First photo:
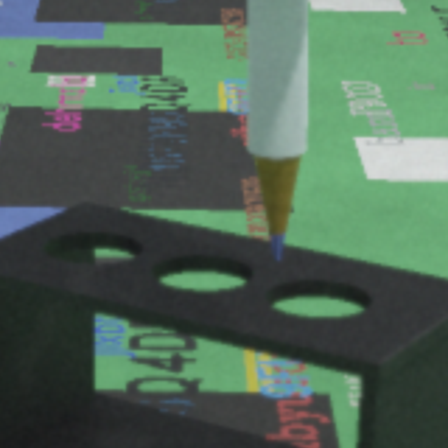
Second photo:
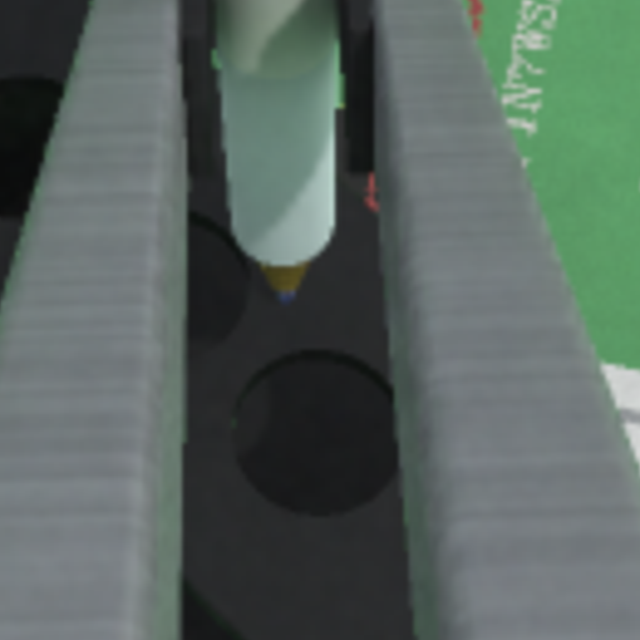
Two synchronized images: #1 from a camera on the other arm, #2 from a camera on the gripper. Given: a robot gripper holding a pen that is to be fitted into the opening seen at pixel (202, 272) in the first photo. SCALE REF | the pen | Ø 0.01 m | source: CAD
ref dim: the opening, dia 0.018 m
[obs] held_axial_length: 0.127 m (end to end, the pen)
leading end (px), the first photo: (277, 259)
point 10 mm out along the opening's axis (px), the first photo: (204, 216)
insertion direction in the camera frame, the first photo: [-0.03, 0.90, 0.43]
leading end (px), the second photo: (285, 299)
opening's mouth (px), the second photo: (165, 283)
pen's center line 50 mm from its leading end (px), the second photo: (277, 65)
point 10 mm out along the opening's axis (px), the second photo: (163, 243)
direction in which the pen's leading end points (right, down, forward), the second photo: [0.02, 0.51, 0.86]
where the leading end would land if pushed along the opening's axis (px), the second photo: (284, 308)
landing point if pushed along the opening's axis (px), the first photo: (277, 273)
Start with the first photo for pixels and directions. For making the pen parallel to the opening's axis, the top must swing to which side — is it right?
yes
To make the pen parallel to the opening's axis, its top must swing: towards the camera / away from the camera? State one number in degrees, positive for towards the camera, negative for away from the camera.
-1
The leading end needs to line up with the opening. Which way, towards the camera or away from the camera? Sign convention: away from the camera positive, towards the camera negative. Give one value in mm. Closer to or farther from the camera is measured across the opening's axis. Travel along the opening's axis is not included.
-0.8
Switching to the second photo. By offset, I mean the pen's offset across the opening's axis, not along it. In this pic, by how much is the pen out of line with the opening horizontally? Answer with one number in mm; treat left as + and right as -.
-12.7 mm
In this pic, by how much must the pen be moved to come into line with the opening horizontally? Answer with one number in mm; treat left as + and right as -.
+12.7 mm
